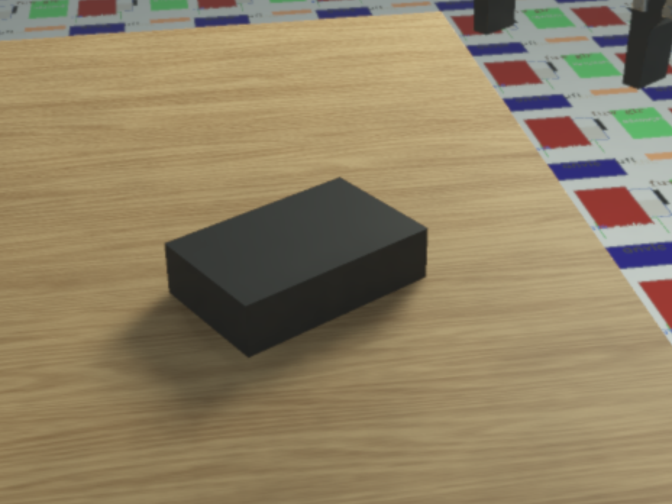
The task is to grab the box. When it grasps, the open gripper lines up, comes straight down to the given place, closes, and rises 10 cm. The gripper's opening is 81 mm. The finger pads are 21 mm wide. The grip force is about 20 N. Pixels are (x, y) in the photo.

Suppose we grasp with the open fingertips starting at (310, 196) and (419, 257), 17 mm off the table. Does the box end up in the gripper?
Yes
